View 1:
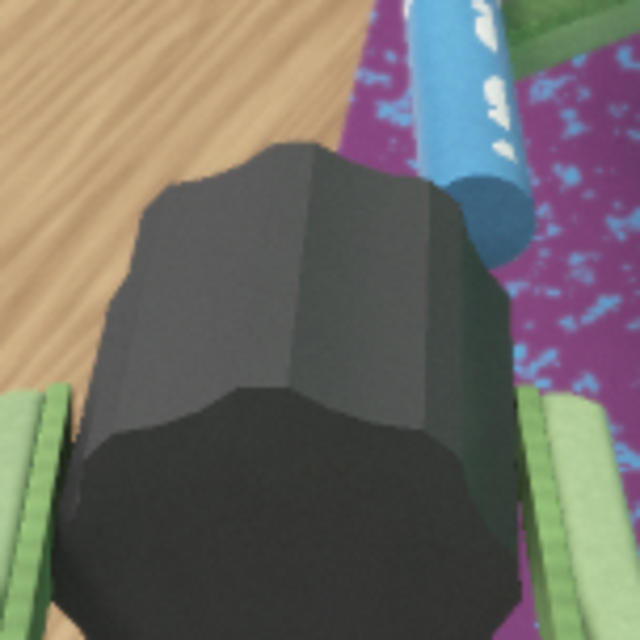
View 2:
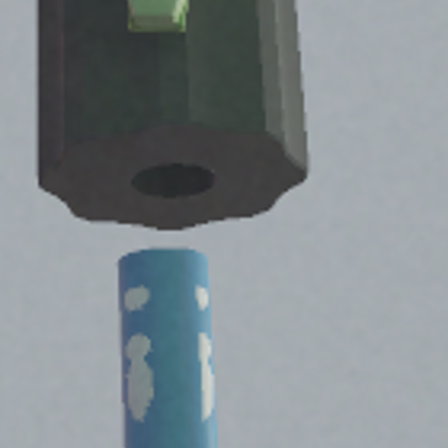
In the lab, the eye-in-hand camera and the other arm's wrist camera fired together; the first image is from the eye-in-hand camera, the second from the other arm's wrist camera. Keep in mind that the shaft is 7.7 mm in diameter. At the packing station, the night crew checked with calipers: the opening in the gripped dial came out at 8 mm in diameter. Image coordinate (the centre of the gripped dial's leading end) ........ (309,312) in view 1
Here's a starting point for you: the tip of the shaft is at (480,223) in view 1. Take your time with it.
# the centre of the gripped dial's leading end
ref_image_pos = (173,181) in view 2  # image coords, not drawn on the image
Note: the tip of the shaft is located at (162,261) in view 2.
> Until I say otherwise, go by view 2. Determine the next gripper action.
Swing the gripped dial's back end 3.7 deg nearer to the camera, pivoting on its leading end. Move the gripped dial 1 mm to the left and 12 mm nearer to the camera. Then push it straight on.
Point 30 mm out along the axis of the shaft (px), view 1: (520,532)
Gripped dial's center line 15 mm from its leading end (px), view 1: (292,472)
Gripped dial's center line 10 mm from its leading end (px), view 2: (169,85)
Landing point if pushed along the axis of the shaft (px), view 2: (179,297)
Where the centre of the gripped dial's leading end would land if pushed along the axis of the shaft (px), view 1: (309,211)

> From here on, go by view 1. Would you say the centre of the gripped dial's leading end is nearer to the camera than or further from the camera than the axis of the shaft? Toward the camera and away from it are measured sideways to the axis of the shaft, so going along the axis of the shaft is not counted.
Nearer

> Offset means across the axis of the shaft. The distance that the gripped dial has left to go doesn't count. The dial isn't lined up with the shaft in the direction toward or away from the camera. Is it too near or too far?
Too near
